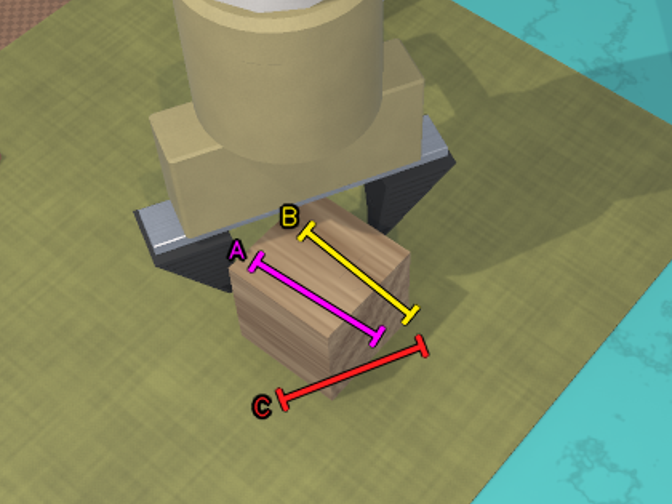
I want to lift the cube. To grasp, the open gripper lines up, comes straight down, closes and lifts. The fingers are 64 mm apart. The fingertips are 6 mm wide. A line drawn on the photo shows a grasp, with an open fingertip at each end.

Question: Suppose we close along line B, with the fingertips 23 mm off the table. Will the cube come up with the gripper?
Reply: Yes.
